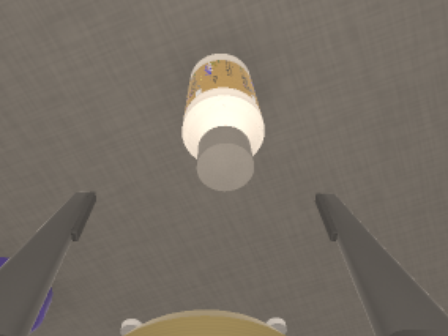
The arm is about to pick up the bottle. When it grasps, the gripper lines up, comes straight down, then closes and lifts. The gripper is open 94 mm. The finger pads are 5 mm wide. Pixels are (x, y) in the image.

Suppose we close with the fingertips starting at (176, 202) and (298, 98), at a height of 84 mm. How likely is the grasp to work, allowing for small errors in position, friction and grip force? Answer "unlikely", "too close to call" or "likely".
too close to call
